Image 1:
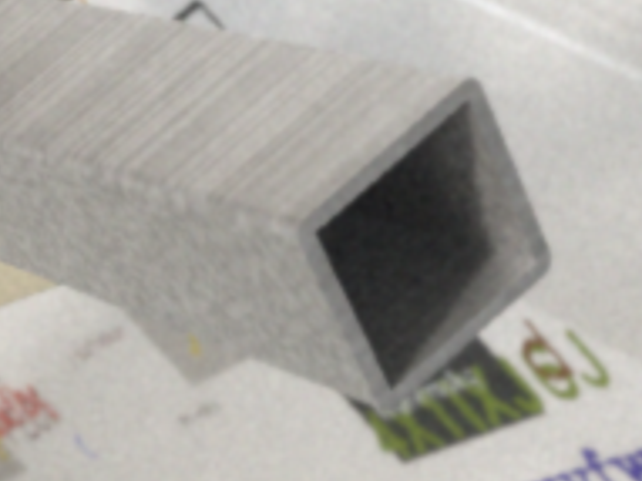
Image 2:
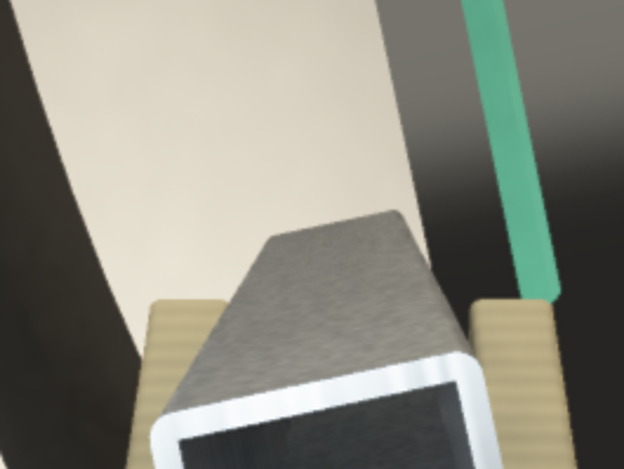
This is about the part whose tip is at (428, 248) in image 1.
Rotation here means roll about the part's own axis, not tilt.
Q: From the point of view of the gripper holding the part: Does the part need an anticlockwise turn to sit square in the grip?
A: no

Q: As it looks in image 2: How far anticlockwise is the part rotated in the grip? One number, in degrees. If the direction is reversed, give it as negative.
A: 12
